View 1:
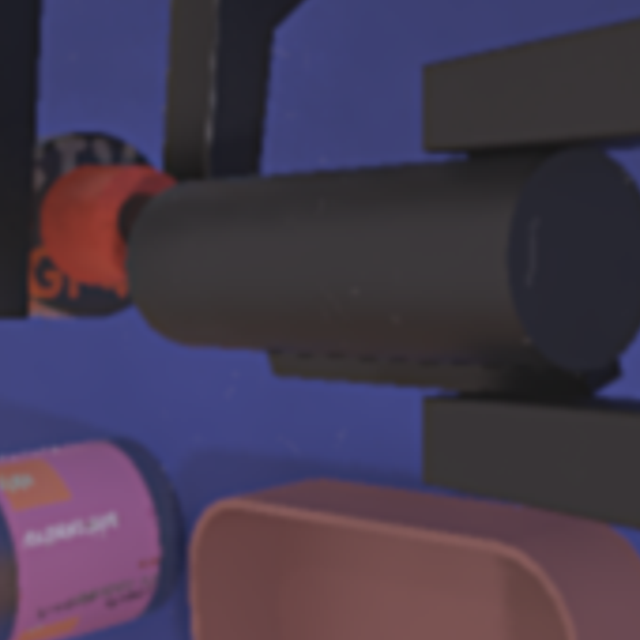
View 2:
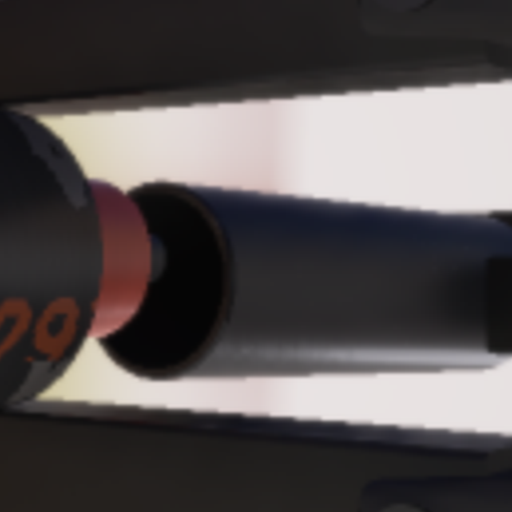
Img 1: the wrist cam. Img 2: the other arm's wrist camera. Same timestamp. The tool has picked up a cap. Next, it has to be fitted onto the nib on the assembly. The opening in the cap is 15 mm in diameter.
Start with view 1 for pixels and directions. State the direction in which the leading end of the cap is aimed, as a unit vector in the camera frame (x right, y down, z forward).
[-0.71, 0.01, 0.70]
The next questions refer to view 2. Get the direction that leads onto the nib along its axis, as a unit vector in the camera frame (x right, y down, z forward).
[-0.72, 0.00, -0.70]
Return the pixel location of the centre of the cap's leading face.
[153, 280]
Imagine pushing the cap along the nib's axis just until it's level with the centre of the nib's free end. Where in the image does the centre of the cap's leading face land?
[102, 281]
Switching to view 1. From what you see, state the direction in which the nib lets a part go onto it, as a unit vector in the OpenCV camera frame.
[-0.73, 0.01, 0.68]
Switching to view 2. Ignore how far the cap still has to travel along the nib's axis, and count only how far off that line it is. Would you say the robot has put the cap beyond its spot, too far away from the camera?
Yes
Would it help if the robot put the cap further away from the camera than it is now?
No
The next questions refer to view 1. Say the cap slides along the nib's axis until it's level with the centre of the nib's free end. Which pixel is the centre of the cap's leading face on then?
[162, 264]
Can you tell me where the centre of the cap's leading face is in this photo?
[198, 264]
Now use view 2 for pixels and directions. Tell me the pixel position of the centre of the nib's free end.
[145, 257]
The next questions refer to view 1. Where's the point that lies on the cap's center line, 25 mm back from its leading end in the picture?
[353, 262]
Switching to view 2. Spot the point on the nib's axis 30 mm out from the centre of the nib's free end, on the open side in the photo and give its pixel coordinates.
[355, 257]
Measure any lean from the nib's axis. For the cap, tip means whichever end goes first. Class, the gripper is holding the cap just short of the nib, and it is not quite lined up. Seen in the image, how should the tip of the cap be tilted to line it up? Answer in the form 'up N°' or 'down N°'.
down 2°
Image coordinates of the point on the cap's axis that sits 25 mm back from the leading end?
[322, 287]
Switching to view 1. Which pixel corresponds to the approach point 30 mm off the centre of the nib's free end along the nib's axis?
[366, 212]
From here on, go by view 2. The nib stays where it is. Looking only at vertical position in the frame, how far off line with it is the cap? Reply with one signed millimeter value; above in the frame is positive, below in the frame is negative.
-1.9 mm
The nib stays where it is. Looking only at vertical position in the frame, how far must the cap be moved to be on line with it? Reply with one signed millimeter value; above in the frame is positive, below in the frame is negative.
+1.9 mm
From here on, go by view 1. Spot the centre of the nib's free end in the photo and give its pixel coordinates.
[178, 220]
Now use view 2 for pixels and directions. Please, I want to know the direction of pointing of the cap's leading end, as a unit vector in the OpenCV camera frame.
[-0.72, -0.04, -0.70]
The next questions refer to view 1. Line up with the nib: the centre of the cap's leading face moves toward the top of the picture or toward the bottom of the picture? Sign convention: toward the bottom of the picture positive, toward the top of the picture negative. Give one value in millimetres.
-4.5
